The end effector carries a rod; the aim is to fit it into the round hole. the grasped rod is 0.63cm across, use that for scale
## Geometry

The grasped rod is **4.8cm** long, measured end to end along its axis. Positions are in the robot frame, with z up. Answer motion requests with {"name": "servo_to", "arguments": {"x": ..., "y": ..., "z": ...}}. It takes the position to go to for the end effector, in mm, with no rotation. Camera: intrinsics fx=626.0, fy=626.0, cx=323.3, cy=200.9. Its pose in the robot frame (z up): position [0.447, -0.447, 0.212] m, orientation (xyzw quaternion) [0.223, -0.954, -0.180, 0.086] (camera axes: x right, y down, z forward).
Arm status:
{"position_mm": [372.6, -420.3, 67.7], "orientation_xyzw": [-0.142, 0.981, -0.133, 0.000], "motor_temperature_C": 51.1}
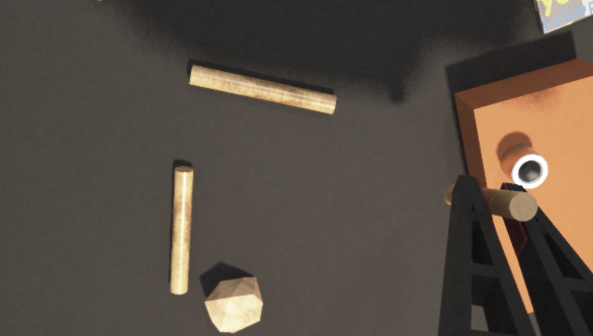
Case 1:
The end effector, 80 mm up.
{"name": "servo_to", "arguments": {"x": 372.6, "y": -420.3, "z": 147.7}}
